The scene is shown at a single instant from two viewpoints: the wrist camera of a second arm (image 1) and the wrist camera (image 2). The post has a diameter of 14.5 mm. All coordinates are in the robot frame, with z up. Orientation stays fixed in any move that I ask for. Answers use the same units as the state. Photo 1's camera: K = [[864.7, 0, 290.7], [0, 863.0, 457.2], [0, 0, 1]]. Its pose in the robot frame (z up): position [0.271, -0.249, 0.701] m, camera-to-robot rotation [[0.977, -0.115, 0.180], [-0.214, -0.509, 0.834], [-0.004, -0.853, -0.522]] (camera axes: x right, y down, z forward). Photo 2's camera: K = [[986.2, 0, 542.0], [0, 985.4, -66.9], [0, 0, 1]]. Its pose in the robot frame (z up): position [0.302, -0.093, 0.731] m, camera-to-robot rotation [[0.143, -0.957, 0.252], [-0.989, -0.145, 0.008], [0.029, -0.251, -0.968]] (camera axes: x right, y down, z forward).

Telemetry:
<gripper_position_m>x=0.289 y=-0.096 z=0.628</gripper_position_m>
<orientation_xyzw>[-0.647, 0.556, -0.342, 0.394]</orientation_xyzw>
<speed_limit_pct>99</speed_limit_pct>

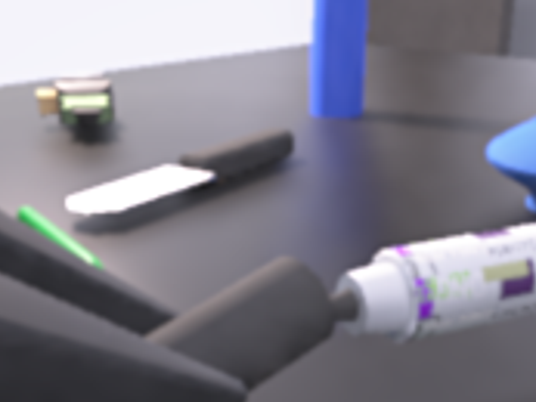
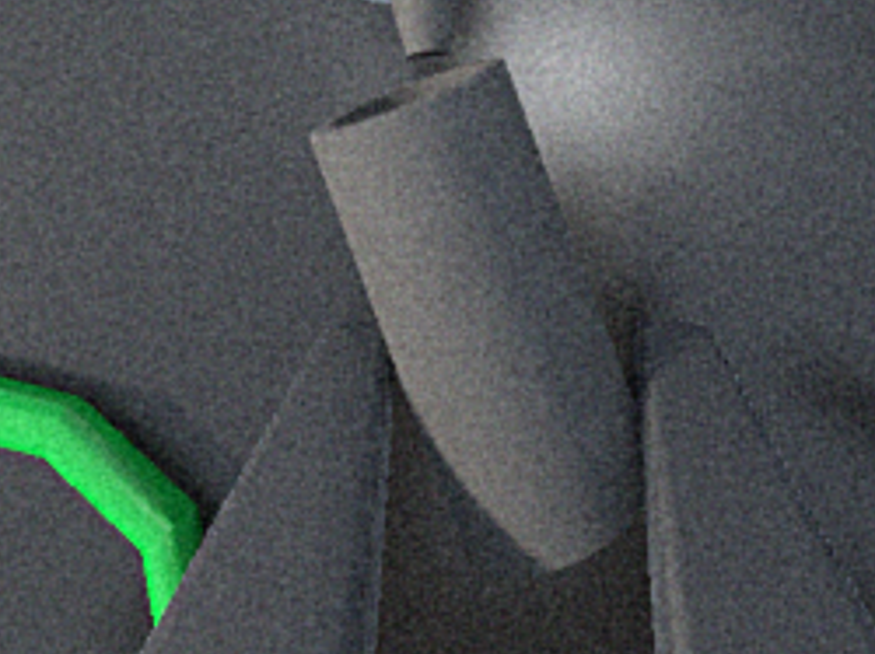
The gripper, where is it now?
x=0.289 y=-0.096 z=0.628
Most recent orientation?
[-0.647, 0.556, -0.342, 0.394]
